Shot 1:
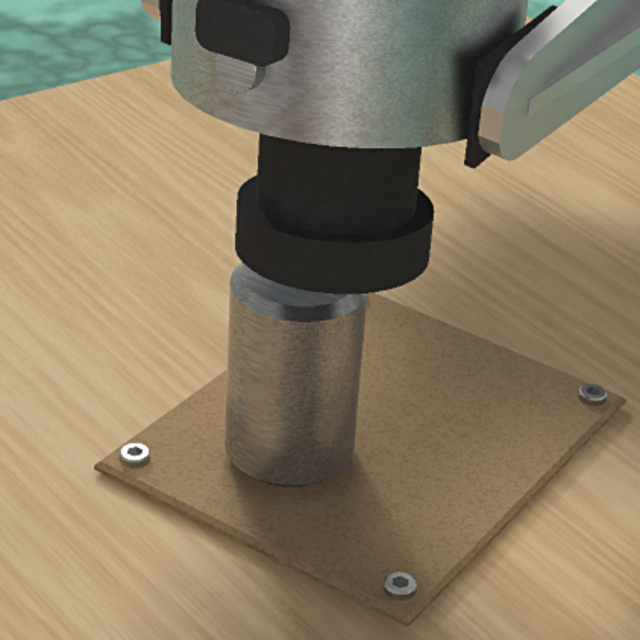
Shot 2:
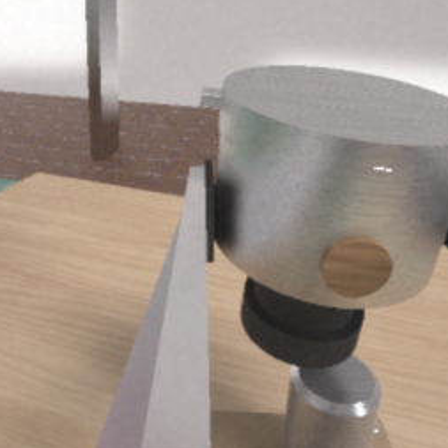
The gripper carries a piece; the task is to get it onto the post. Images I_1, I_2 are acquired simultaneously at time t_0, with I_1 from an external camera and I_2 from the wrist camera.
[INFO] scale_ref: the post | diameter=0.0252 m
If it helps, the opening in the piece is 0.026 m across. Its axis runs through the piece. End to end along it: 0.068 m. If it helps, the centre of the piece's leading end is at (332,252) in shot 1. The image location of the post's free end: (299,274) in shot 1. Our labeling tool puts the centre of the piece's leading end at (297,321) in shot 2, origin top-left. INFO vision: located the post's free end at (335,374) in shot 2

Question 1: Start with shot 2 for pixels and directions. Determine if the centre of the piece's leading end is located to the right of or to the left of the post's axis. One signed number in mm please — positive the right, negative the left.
-12
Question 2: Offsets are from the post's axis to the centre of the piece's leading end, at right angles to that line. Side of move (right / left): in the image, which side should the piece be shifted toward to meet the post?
Right
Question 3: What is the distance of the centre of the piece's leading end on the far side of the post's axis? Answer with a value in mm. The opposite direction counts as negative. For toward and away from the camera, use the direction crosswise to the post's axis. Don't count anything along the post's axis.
3
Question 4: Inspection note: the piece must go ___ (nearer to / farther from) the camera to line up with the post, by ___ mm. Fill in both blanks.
Nearer to, 3 mm
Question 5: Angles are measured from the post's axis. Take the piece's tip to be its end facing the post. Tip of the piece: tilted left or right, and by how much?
Left by 5°
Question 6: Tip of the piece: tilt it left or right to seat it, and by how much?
Right by 5°
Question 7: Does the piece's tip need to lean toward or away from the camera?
It needs to lean toward the camera.
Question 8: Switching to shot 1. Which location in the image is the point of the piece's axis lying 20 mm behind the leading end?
(340,143)
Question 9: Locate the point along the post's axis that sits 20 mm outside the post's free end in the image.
(305,178)
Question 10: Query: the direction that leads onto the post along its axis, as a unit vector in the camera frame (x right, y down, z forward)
[-0.10, 0.82, 0.56]
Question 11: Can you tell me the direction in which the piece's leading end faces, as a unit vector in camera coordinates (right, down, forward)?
[-0.10, 0.88, 0.47]
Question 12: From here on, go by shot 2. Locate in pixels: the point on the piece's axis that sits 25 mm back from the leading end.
(313,250)
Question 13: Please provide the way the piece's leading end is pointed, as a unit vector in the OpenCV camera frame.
[-0.09, 0.91, 0.39]
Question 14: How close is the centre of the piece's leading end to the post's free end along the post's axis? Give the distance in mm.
12 mm
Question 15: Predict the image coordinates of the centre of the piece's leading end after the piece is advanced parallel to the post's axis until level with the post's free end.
(293,356)
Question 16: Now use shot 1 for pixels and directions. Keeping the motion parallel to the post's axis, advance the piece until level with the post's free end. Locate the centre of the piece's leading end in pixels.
(328,310)
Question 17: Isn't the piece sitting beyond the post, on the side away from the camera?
No
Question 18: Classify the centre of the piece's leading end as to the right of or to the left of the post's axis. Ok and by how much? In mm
5 mm right
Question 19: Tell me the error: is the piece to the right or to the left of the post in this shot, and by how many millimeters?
To the right, 5 millimeters
